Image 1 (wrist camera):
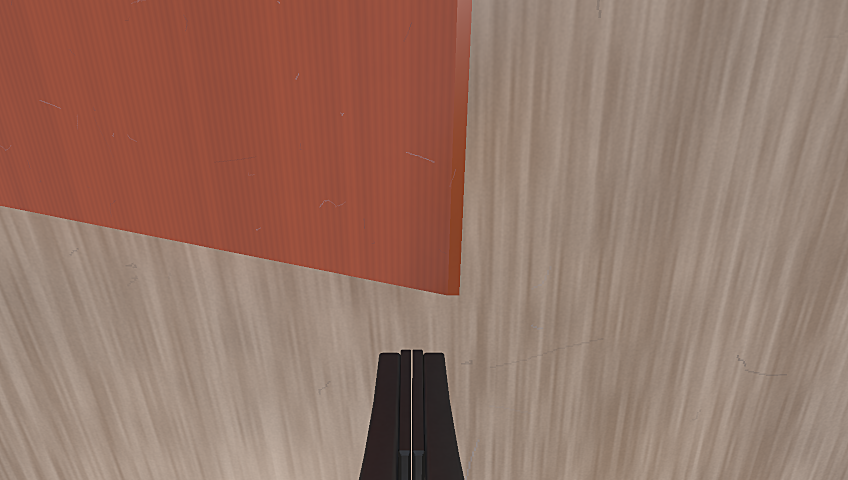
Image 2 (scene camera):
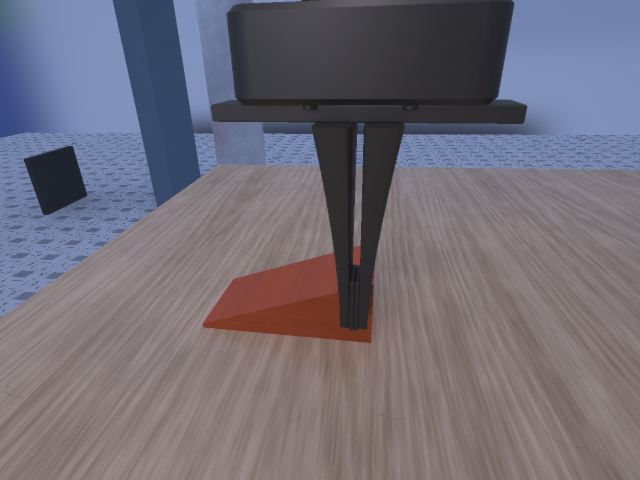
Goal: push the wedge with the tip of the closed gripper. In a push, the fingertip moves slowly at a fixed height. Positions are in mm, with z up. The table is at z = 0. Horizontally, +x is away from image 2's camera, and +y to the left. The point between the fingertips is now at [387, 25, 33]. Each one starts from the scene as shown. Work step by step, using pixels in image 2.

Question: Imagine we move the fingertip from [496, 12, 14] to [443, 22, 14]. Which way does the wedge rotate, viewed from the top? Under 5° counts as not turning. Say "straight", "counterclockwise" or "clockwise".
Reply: Center of mass: [315, 293]
Path: [359, 250] to [351, 289]
Looking along the push, its line passes 22 mm left of the center of mass.
Pushing on the left turns it clockwise.
Answer: clockwise

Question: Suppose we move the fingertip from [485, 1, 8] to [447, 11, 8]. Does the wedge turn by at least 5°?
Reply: Center of mass: [315, 293]
Path: [374, 265] to [366, 294]
Looking along the push, its line passes 30 mm left of the center of mass.
Pushing on the left turns it clockwise.
Answer: Yes
